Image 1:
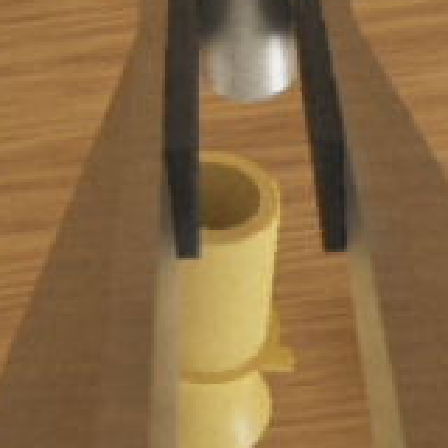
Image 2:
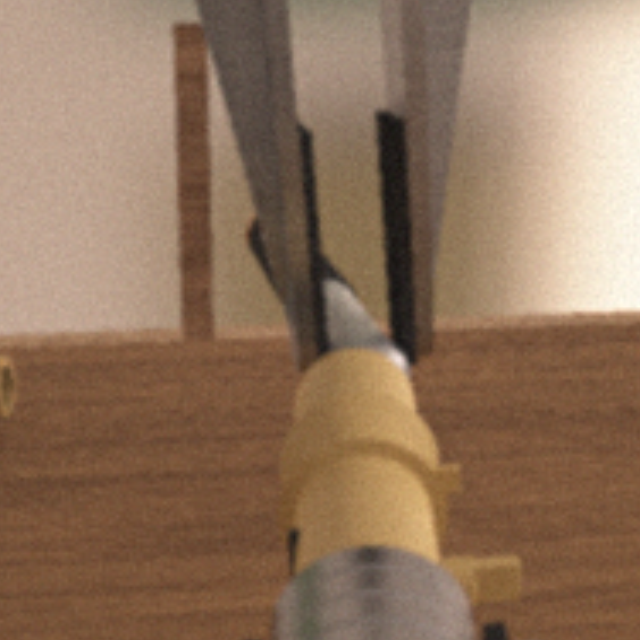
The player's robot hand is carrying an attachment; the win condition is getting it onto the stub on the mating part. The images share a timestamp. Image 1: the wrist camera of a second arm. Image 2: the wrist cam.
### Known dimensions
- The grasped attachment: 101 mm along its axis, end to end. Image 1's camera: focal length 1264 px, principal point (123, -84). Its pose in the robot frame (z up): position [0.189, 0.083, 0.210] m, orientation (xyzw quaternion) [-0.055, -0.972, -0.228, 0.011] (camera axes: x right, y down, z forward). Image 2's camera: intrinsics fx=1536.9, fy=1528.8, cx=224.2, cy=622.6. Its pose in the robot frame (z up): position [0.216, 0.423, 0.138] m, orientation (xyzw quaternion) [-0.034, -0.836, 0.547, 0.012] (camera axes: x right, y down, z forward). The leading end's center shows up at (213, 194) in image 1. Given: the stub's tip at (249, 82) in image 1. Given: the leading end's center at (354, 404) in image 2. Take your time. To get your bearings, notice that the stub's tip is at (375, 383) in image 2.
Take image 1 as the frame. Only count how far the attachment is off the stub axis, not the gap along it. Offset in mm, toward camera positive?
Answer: 1 mm
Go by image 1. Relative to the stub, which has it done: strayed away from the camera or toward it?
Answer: toward
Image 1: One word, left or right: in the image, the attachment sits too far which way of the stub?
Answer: left
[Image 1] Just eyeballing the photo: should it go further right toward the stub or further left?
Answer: It should go further right.
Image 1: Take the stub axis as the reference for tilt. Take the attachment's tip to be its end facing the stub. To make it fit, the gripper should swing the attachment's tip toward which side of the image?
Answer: Left
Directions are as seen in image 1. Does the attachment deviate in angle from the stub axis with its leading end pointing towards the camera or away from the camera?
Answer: Towards
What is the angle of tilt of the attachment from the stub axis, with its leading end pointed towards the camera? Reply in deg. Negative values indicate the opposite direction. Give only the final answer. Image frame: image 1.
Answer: 5.6
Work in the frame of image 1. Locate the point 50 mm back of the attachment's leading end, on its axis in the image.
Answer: (195, 432)
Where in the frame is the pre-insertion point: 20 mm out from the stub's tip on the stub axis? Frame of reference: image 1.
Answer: (258, 205)
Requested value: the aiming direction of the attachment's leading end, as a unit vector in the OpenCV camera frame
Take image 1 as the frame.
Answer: [0.02, -0.86, -0.52]
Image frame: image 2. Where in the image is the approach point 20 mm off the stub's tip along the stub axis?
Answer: (396, 414)
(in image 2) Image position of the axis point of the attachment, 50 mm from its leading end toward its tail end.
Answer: (364, 543)
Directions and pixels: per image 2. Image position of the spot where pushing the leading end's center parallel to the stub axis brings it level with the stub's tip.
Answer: (339, 379)
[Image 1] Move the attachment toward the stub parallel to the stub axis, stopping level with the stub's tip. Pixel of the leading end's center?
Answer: (204, 91)
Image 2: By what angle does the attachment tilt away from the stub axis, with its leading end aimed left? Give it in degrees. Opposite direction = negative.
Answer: -6.7
